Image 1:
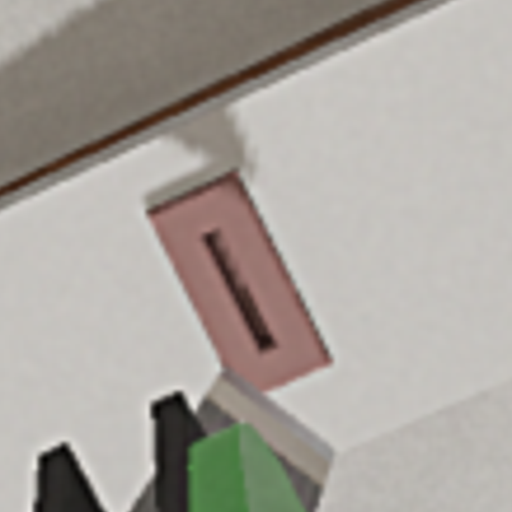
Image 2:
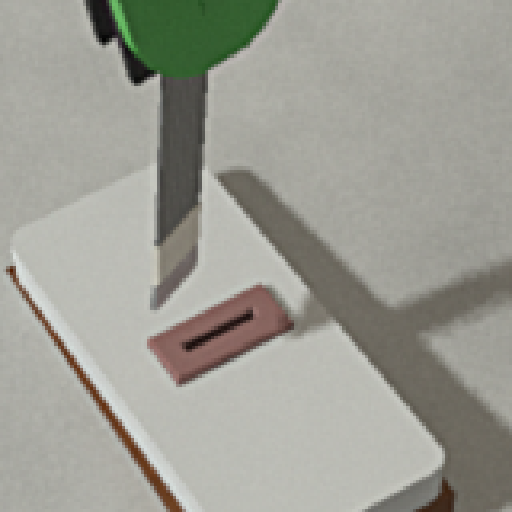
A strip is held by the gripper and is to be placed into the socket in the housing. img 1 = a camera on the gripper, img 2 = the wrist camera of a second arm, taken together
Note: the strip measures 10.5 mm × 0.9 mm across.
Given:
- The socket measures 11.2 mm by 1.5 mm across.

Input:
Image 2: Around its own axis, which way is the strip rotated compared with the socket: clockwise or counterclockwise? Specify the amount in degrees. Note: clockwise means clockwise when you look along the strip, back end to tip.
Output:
counterclockwise, 30°
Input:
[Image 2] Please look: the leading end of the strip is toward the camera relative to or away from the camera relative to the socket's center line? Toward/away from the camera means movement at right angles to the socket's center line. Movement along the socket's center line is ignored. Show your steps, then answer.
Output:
Image 2: tip at (174, 287), socket at (220, 329)
Image 1: tip at (277, 410), socket at (238, 290)
Let g be the gap along the axis, d the offset away from image 2's camera, and s the offset to the right in image 2
s ≈ -5.6 mm
In image 2 it looks 5.7 mm out along the axis: 0.66 g + 0.75 d + 0.01 s = 5.7
In image 1 it looks 3.8 mm across the axis (right is positive): -1.0 d - 0.08 s = 3.8
Solving: g = 12.5 mm, d = -3.4 mm
Final answer: toward
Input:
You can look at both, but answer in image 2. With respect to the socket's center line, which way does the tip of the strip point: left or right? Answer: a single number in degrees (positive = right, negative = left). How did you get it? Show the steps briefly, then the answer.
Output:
Tip at (174, 287)
20 mm back along its center line: (181, 153)
If it were straight, that would be at (161, 168)
The difference has a component of 20.7 px right
At about 8.41 px/mm, that's 20.7 / 8.41 = 2.5 mm
Its back end leans asin(2.5 / 20) = 7° that way, so its tip points left
Final answer: -7
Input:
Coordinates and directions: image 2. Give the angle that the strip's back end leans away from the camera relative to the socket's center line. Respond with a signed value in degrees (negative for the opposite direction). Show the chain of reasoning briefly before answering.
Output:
If it were straight, the strip would be seen about 43° from end-on
It's seen about 50° from end-on
Its back end leans 50 - 43 = 7° away from the camera, so its tip points toward the camera
Final answer: +7
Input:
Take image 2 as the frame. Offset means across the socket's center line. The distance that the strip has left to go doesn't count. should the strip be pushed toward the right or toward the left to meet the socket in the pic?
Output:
toward the right
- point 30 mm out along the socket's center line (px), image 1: (227, 425)
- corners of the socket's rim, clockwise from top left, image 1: (201, 235), (217, 228), (275, 344), (259, 351)
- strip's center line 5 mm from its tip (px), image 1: (269, 426)
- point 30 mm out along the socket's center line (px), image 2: (207, 159)
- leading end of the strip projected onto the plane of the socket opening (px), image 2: (181, 352)
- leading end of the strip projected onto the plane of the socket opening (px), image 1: (277, 355)
